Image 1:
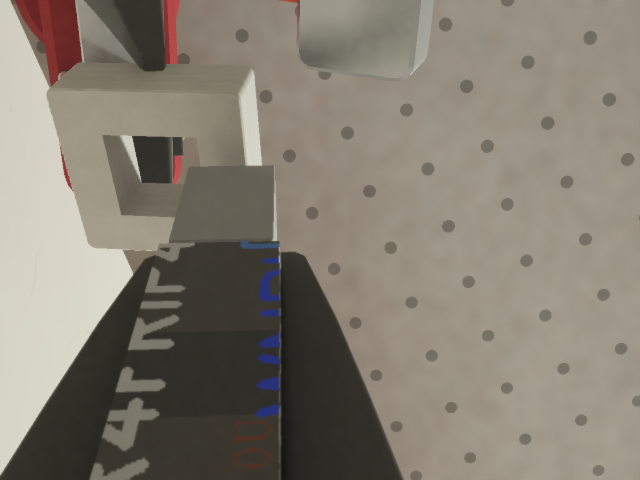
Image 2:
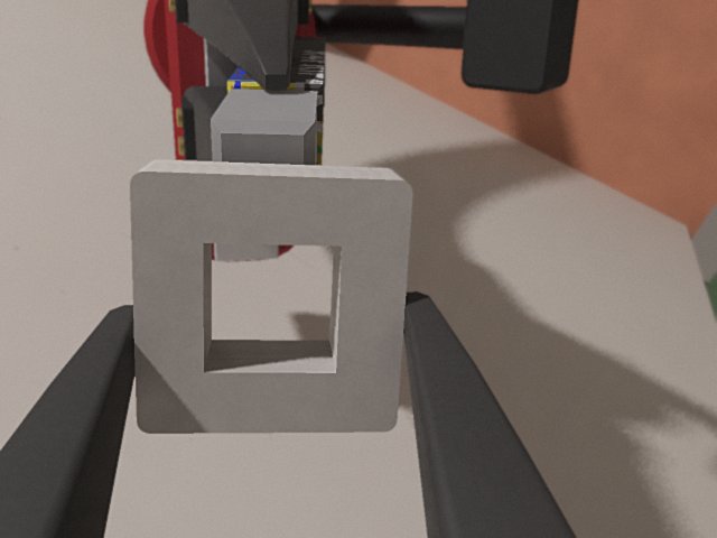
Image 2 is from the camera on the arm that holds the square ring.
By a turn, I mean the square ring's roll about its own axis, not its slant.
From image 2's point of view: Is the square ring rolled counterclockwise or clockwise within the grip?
Clockwise
